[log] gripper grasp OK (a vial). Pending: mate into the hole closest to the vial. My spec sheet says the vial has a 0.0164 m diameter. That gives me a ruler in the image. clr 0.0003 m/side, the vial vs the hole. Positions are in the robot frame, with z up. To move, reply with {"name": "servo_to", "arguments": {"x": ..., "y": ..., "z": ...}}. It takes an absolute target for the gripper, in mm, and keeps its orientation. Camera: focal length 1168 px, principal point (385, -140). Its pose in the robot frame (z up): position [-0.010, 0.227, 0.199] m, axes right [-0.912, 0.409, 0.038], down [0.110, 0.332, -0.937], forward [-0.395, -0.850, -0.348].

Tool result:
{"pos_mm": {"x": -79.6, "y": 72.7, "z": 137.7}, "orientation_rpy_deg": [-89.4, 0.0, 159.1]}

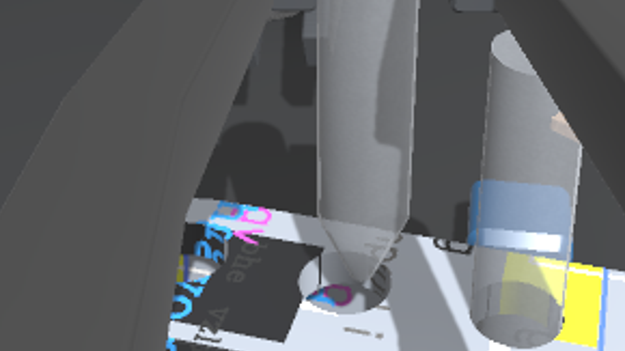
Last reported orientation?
[-89.4, 0.0, 159.1]
